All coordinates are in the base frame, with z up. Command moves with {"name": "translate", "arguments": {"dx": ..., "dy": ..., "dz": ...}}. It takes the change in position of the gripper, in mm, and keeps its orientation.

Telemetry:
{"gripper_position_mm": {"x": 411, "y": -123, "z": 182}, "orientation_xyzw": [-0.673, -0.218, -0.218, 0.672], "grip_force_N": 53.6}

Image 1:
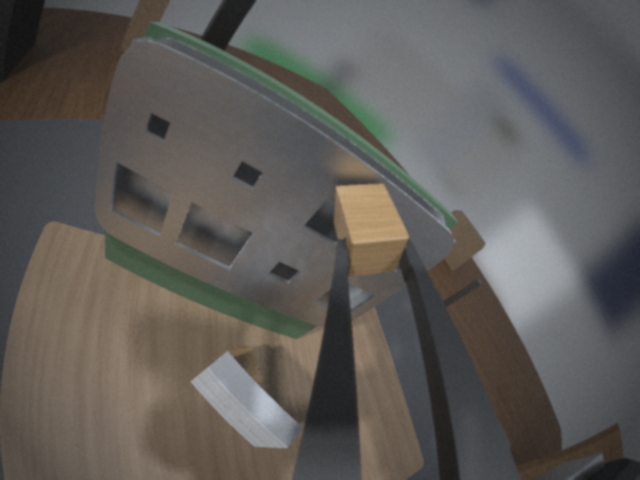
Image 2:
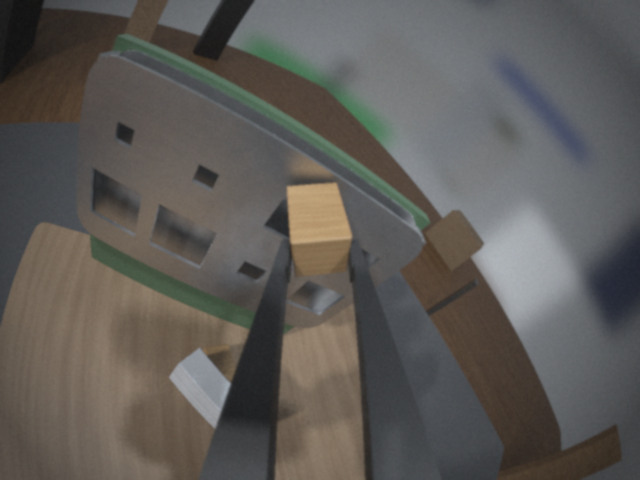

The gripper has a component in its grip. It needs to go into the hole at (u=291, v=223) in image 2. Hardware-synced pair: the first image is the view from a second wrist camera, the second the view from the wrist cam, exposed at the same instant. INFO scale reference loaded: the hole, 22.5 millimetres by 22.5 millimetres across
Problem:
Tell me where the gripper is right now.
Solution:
{"x": 411, "y": -123, "z": 182}

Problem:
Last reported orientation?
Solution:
[-0.673, -0.218, -0.218, 0.672]

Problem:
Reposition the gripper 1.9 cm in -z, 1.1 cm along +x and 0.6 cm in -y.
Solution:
{"name": "translate", "arguments": {"dx": 11, "dy": -6, "dz": -19}}
